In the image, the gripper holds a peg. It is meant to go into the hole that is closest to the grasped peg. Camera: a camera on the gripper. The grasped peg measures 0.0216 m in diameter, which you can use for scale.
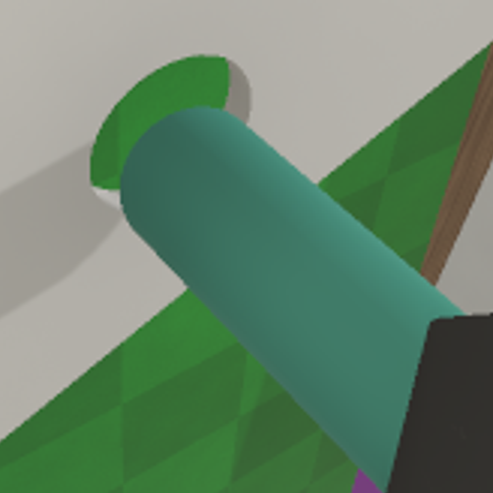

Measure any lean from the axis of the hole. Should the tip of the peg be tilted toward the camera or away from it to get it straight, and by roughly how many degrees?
Toward the camera, 18°

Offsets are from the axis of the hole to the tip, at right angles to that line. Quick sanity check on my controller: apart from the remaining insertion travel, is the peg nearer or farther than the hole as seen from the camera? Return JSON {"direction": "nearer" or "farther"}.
{"direction": "farther"}

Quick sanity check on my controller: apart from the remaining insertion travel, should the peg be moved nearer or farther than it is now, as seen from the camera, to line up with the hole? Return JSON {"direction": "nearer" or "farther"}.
{"direction": "nearer"}

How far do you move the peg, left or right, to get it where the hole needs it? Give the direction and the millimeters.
2 mm right

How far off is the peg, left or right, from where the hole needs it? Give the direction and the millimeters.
2 mm left
